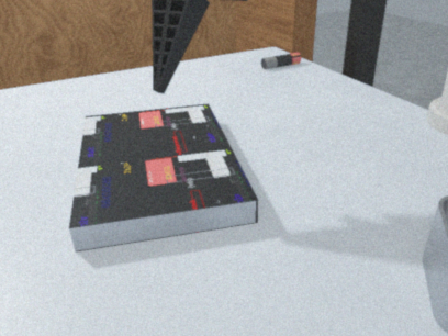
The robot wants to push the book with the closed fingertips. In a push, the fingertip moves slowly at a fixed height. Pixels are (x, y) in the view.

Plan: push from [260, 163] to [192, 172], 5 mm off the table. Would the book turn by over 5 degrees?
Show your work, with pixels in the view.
In the view, it goes mostly left.
The center of mass is at [157, 160]. Projected to the push's height, it's at [158, 166].
The push's line passes below the center of mass.
Pushing left, below the center of mass, turns it clockwise.
Answer: Yes.
